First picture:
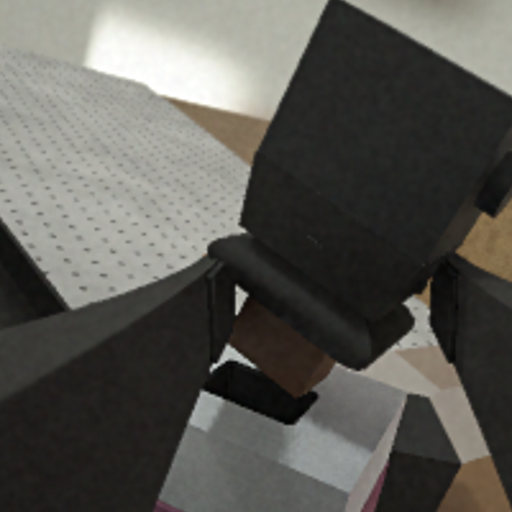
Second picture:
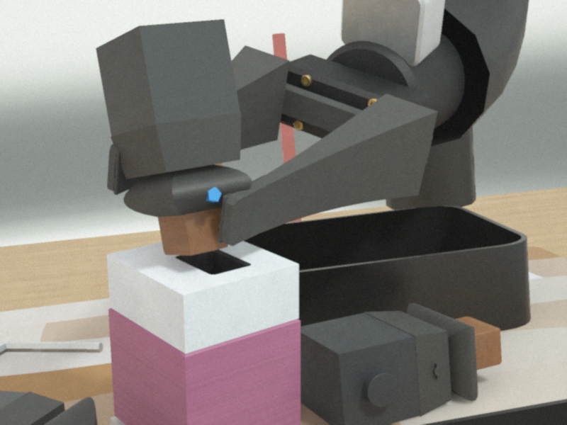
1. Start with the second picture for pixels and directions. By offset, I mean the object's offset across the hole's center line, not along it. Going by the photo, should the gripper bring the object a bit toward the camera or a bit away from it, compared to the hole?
A bit away from the camera, 3.6 mm.
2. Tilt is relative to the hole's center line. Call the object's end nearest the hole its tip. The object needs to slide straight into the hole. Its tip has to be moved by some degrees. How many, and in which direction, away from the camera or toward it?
13.4 degrees, away from the camera.
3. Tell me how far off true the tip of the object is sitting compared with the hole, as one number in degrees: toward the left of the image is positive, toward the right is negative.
-8.2°
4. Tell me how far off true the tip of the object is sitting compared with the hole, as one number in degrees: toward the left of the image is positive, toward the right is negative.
-8.2°
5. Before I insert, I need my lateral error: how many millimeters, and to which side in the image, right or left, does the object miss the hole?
5.7 mm, left
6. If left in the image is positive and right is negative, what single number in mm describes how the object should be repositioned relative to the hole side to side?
-5.7 mm
